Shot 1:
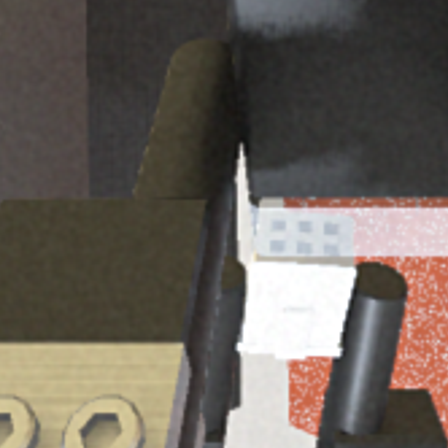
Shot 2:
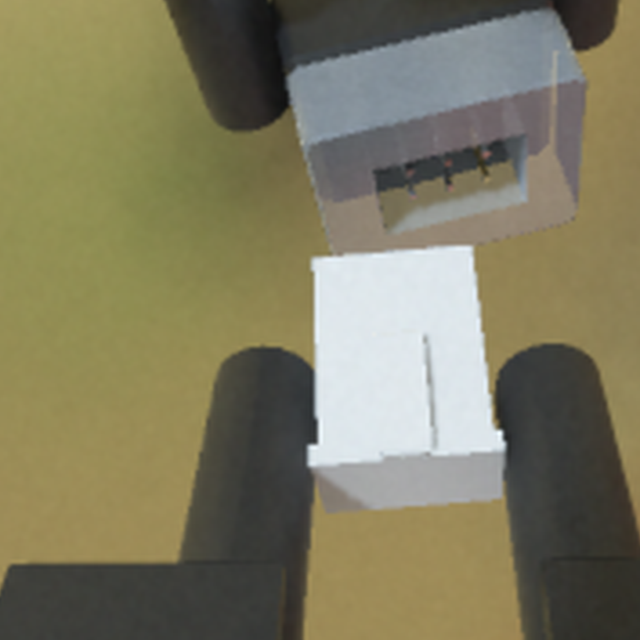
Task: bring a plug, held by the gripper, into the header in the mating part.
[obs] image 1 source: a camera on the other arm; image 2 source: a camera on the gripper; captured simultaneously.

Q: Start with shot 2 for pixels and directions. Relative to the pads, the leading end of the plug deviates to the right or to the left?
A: left
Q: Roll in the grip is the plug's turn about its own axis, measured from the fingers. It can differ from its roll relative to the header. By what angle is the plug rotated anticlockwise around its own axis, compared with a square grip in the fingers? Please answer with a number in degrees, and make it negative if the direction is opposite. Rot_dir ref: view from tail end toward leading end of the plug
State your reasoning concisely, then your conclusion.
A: Across its leading end, its midline runs from (320, 287) to (471, 274)
Square in the fingers, that would run from (319, 284) to (471, 276)
So it's rolled about 3° anticlockwise
Final answer: 3
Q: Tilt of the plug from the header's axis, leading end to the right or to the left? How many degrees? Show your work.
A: Leading end at (395, 280)
20 mm back along its center line: (408, 458)
If it were straight, that would be at (441, 452)
The difference has a component of 32.7 px to the left
At about 10.69 px/mm, that's 32.7 / 10.69 = 3.1 mm
Its tail end leans asin(3.1 / 20) = 9° that way, so its leading end points to the right
Final answer: right, 9 degrees
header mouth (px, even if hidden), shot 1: (360, 192)
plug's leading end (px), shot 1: (304, 237)
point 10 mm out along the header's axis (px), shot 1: (359, 237)
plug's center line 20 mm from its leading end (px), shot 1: (291, 314)
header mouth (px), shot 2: (452, 186)
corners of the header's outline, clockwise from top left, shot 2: (373, 170), (525, 133), (525, 201), (386, 235)
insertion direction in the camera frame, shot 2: [-0.21, -0.84, 0.50]
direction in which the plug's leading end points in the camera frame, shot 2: [-0.06, -0.86, 0.50]
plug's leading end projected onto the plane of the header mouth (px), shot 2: (375, 205)
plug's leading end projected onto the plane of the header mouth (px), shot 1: (302, 192)
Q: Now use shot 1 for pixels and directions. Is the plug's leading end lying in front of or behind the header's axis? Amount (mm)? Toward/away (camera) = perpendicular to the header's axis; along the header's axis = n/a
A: behind, 0.4 mm
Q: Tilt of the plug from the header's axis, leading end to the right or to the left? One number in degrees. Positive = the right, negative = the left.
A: 9
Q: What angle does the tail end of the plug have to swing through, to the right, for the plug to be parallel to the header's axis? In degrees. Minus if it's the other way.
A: 9
